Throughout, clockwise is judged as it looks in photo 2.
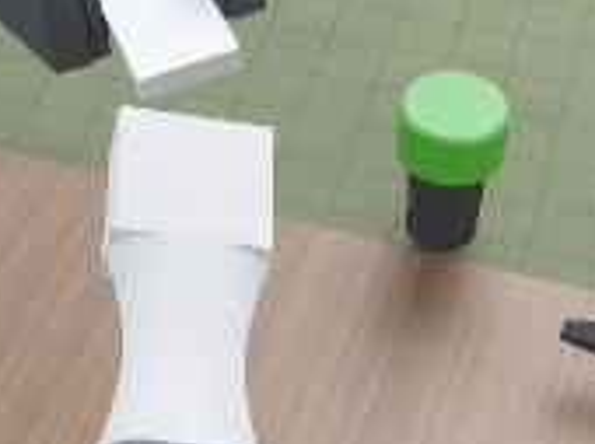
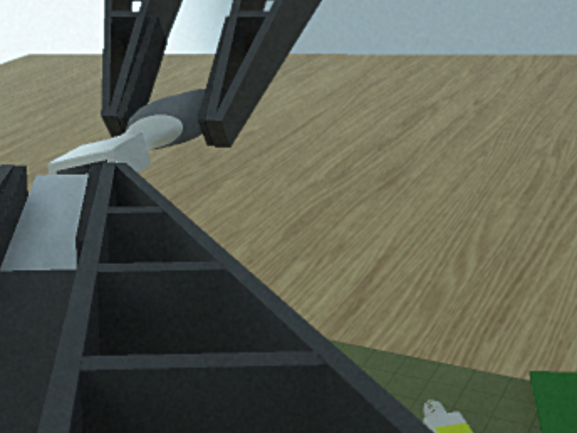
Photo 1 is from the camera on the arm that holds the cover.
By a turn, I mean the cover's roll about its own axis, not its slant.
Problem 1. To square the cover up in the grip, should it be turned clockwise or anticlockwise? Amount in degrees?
15 degrees clockwise
